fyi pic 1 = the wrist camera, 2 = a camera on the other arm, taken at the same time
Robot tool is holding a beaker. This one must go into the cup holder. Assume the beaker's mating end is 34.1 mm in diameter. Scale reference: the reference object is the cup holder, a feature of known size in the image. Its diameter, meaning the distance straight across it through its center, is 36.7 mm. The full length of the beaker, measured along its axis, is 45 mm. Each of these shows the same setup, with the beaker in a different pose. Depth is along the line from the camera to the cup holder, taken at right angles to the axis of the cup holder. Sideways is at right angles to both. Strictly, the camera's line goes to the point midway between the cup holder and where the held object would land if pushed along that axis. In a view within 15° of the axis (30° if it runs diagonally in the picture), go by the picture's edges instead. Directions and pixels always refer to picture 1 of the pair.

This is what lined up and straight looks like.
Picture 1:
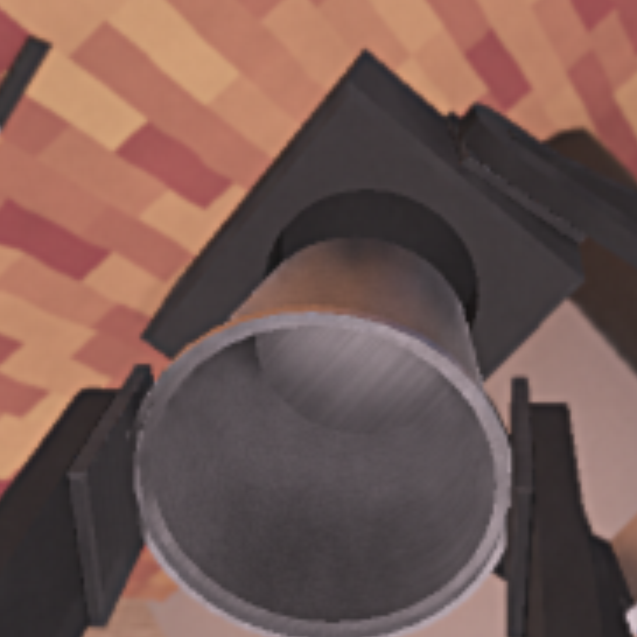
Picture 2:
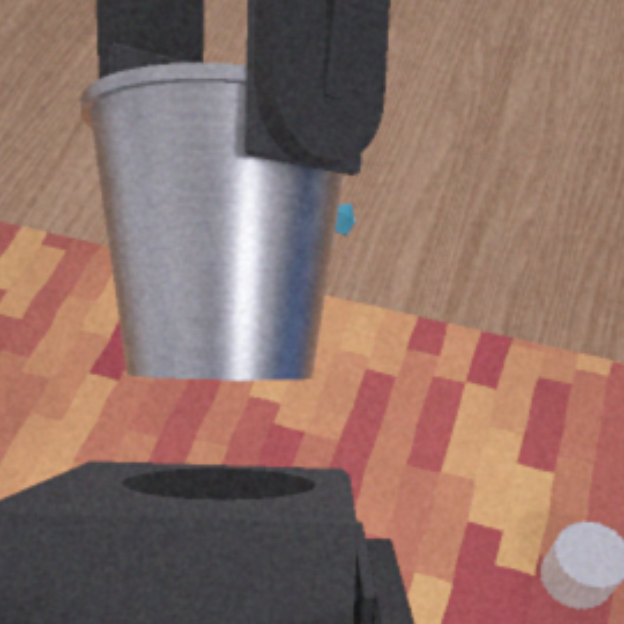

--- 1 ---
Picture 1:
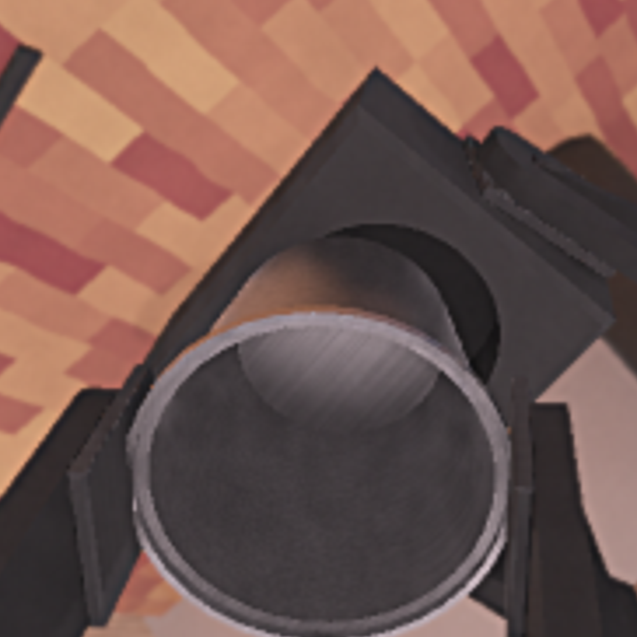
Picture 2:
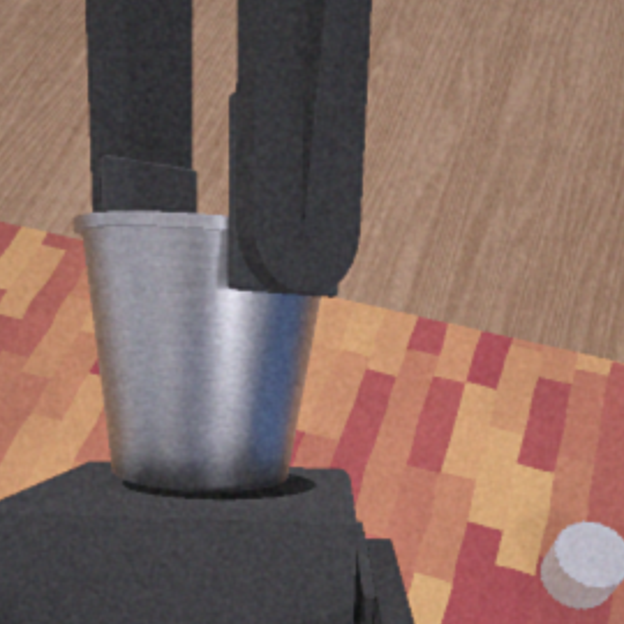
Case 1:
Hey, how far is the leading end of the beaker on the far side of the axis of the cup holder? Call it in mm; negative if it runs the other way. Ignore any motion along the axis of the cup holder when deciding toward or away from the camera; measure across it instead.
2.0

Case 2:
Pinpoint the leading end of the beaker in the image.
(342, 340)

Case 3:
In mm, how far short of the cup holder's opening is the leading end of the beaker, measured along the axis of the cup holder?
1.2 mm

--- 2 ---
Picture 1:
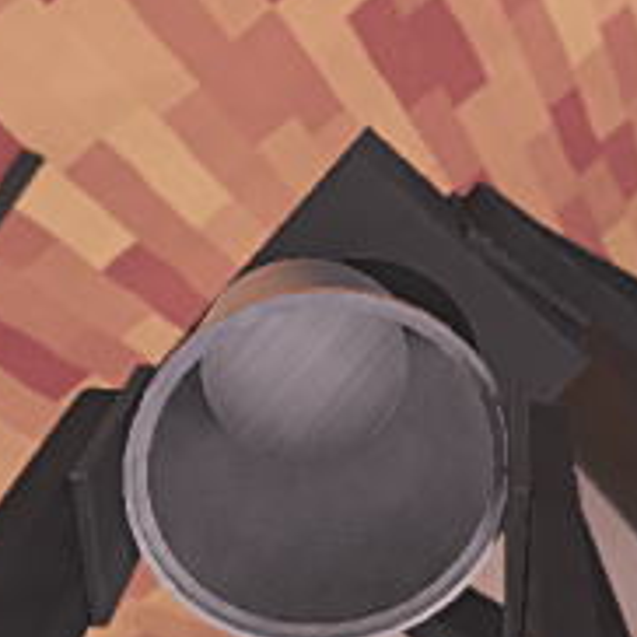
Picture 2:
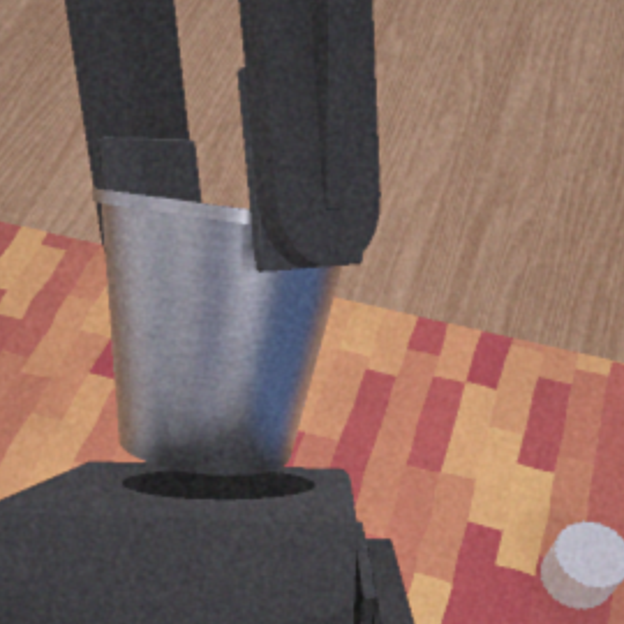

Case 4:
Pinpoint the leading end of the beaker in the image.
(305, 364)

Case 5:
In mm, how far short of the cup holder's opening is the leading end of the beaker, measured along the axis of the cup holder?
5.7 mm

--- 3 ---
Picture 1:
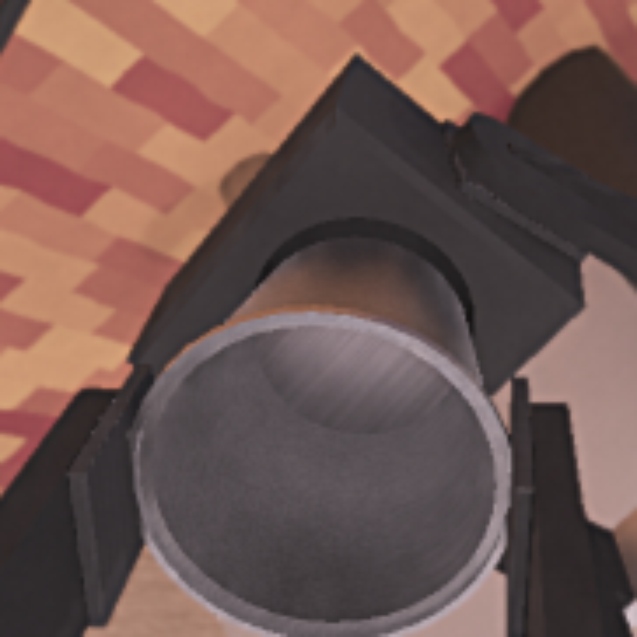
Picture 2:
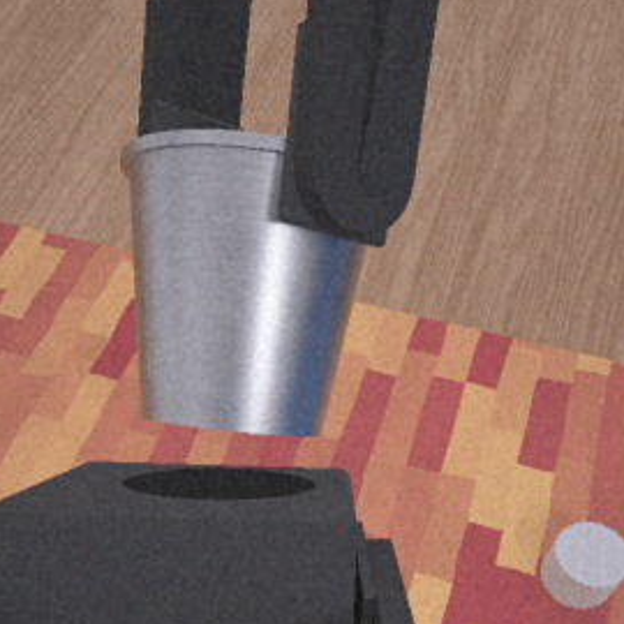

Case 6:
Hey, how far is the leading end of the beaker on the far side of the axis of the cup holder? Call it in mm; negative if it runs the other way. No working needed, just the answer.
-2.3

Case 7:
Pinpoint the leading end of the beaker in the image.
(359, 340)

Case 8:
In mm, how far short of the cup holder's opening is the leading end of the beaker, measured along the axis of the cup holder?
10.6 mm

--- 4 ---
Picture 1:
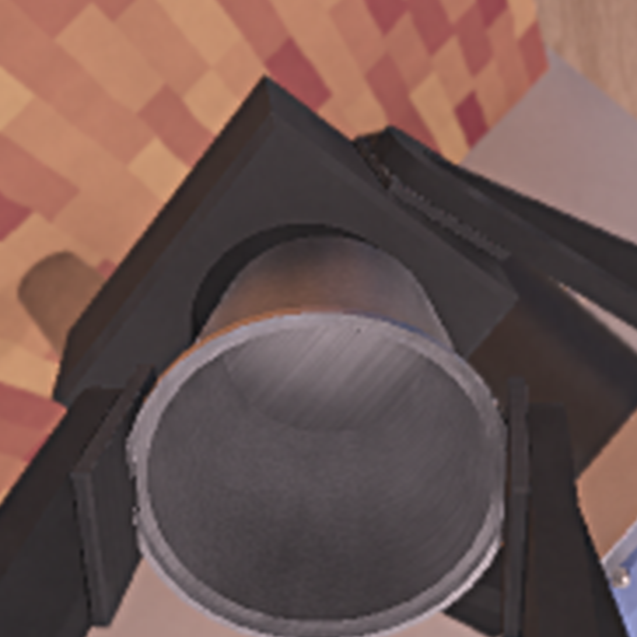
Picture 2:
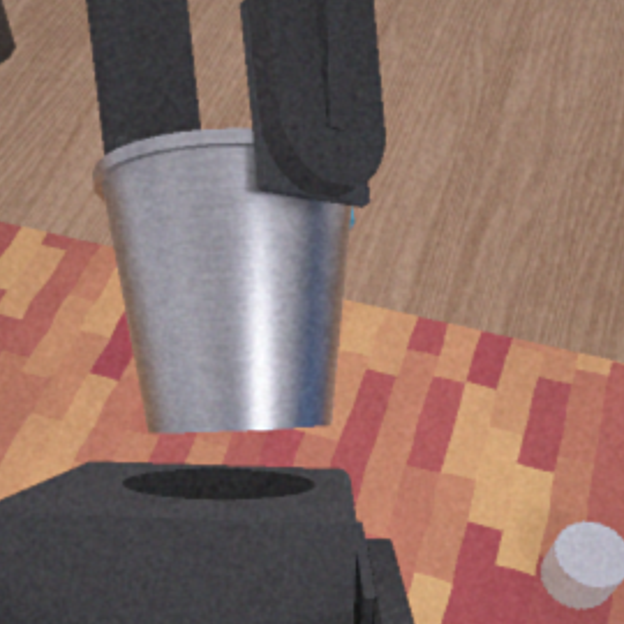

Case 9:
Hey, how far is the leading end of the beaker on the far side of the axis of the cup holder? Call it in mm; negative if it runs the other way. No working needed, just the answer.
-2.3

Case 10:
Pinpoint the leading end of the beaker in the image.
(327, 339)

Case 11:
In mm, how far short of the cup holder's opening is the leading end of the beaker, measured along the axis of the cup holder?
10.3 mm
